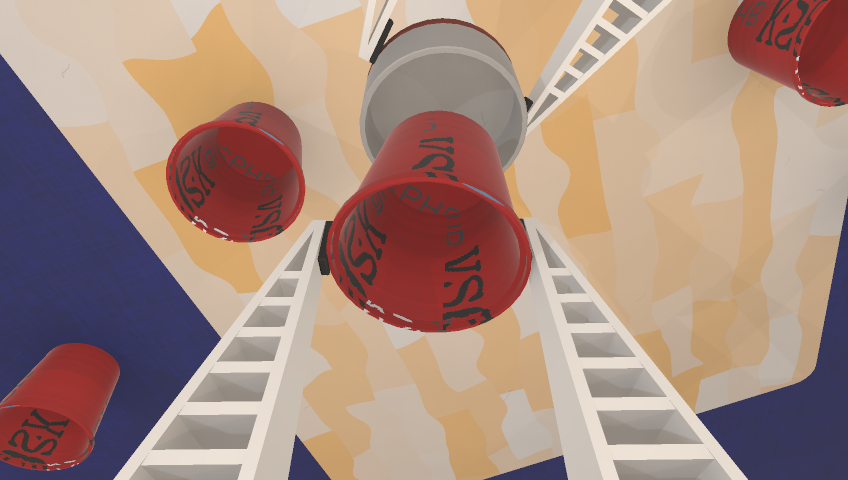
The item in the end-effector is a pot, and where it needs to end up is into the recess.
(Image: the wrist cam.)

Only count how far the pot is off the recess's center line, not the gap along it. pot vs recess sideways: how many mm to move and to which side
2.0 mm, right
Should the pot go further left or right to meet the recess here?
right
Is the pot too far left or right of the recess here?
left
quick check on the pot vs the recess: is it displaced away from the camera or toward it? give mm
away from the camera, 6.1 mm
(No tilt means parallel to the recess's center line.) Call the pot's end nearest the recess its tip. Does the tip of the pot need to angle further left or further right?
Further left
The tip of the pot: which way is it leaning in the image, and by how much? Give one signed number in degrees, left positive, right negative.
-5°
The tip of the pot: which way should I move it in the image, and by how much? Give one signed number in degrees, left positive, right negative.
5°
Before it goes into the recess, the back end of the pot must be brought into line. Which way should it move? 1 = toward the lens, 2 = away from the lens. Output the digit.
2
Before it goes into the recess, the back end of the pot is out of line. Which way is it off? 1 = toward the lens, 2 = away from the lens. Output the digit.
1
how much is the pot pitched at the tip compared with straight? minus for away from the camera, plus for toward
-4°
